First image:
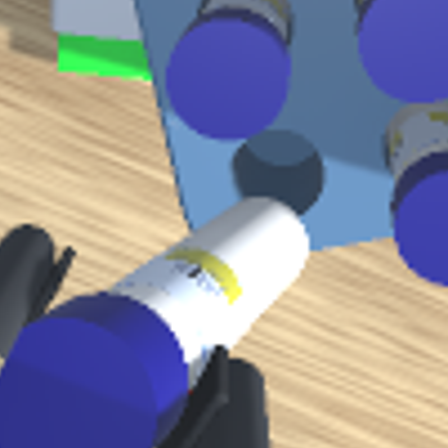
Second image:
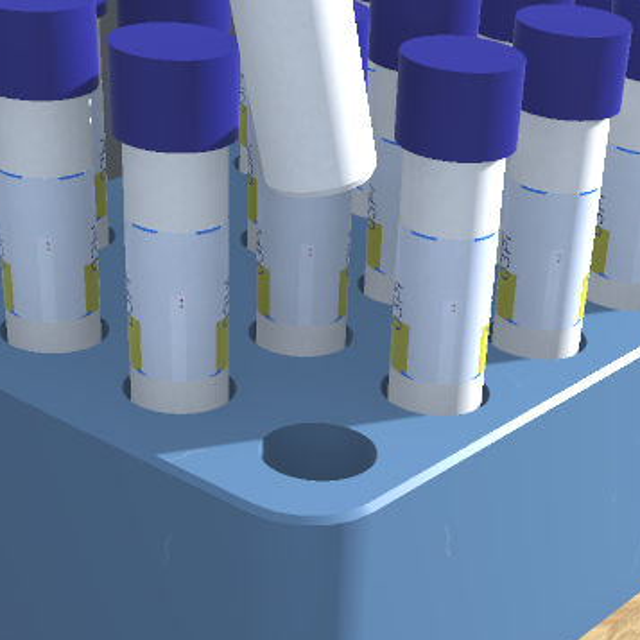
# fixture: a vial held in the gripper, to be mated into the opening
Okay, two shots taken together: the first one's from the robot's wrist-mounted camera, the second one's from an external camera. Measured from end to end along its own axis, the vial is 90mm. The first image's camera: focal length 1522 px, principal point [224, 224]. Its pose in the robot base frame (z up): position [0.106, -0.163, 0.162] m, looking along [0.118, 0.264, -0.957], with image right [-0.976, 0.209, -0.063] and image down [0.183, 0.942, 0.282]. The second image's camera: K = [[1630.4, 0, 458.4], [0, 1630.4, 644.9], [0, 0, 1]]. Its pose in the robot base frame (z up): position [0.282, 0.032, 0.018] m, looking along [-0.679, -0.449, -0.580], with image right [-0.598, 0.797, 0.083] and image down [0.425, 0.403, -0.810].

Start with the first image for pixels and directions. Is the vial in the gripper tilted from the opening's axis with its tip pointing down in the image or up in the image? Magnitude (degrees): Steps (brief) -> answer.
Tip at [261, 243]
50 mm back along its center line: [177, 315]
If it were straight, that would be at [244, 367]
The difference has a component of 48.3 px up in the image
At about 7.93 px/mm, that's 48.3 / 7.93 = 6.1 mm
Its rear end leans asin(6.1 / 50) = 7° that way, so its tip points down in the image
Answer: 7° down
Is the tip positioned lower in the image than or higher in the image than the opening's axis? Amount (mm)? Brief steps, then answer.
Tip at [261, 243], opening at [276, 175]
Gap along the axis ≈ 39.6 mm
Pushed straight in, it lands at [270, 176]
Its miss has a component of 0.9 px down in the image
Scale that way ≈ 5.54 px/mm
Offset = 0.9 / 5.54 = 0.2 mm
Answer: 0.2 mm lower
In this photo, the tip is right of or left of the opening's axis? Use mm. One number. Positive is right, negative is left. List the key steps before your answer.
Tip at [261, 243], opening at [276, 175]
Gap along the axis ≈ 39.6 mm
Pushed straight in, it lands at [270, 176]
Its miss has a component of 6.6 px left
Scale that way ≈ 5.73 px/mm
Offset = 6.6 / 5.73 = 1.2 mm
Answer: -1.2
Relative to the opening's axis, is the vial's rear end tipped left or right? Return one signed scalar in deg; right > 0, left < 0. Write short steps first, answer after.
Tip at [261, 243]
50 mm back along its center line: [177, 315]
If it were straight, that would be at [244, 367]
The difference has a component of 68.1 px left
At about 8.44 px/mm, that's 68.1 / 8.44 = 8.1 mm
Its rear end leans asin(8.1 / 50) = 9° that way, so its tip points right
Answer: -9
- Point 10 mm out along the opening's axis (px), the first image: [275, 190]
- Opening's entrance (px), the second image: [318, 451]
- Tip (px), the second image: [322, 178]
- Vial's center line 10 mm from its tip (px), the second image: [308, 99]
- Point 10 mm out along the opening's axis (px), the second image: [320, 387]
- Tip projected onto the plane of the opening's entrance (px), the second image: [312, 453]
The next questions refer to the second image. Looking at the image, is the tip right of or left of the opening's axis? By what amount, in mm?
0.8 mm left
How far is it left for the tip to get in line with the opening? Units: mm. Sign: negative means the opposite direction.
-0.8
